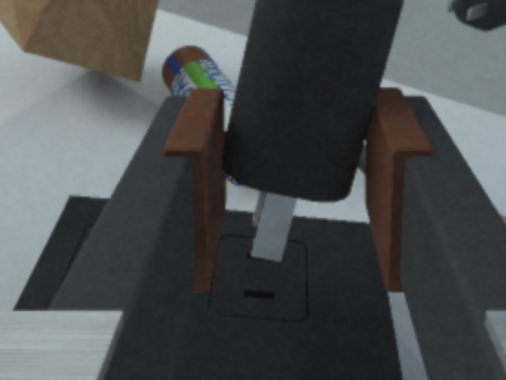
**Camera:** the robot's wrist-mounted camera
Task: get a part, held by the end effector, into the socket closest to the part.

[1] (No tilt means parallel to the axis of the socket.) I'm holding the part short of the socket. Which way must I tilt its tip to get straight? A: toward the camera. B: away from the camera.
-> B
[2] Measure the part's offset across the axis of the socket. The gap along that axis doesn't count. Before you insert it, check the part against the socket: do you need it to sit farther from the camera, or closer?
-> Farther
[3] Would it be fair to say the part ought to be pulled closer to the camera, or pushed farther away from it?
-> pushed
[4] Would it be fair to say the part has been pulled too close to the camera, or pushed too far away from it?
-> pulled
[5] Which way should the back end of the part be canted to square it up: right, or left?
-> It should be canted left.
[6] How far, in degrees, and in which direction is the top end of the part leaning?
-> 7° to the right
